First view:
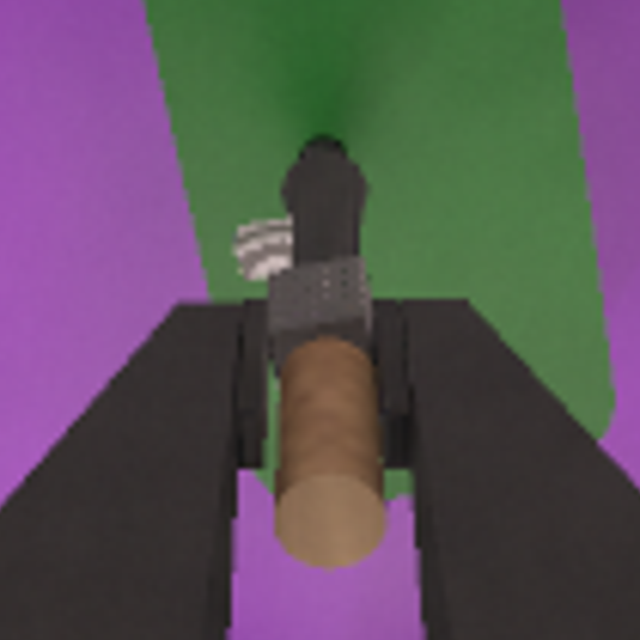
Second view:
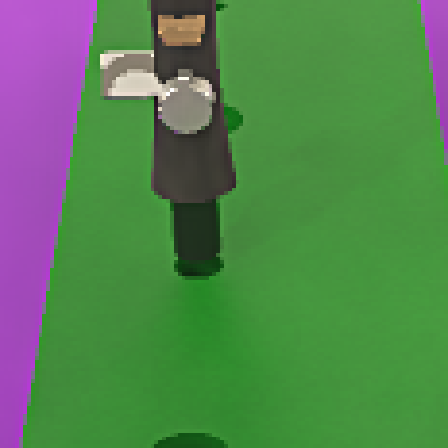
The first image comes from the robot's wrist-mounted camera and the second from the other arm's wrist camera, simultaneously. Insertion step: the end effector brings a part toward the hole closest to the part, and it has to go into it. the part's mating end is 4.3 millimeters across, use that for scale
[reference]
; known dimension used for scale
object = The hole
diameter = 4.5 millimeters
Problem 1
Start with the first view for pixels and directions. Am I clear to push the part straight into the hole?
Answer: Yes. It's lined up and straight, so guide it straight in.
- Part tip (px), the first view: x=324, y=163
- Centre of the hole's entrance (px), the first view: x=324, y=158
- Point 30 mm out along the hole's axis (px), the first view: x=326, y=295
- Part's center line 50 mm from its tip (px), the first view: x=328, y=435
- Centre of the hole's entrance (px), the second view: x=198, y=265
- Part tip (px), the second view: x=197, y=250
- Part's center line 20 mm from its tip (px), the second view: x=185, y=49
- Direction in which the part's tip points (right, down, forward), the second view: [0.03, 0.90, 0.43]
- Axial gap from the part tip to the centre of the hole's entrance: 1.5 mm
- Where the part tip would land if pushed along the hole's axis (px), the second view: x=198, y=265
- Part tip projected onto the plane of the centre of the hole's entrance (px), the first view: x=323, y=158
